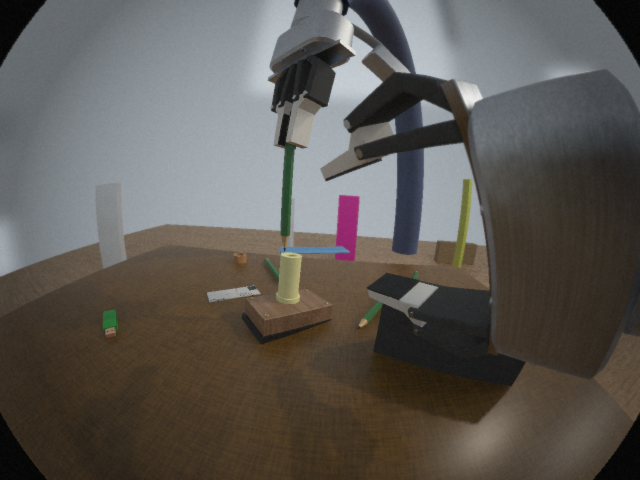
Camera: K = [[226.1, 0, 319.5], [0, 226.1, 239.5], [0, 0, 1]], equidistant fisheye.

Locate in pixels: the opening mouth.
(291,255)
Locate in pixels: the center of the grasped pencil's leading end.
(284,251)
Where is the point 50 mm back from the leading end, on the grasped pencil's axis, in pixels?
(286,201)
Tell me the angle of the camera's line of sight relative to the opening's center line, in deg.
76°
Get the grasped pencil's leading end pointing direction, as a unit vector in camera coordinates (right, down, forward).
[-0.07, 0.97, 0.22]
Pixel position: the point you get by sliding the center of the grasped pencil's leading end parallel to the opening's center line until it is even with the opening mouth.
(284,256)
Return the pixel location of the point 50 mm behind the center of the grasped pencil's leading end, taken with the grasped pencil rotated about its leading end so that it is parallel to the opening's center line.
(289,201)
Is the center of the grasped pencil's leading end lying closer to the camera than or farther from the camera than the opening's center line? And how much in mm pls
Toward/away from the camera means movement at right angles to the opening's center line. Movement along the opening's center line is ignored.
Unclear from this view: probably between 16.0 mm closer and 2.0 mm farther. I'd look again from closer, or from another side.
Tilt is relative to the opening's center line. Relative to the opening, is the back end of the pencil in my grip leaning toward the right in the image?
No
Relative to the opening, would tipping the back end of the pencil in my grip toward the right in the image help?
Yes
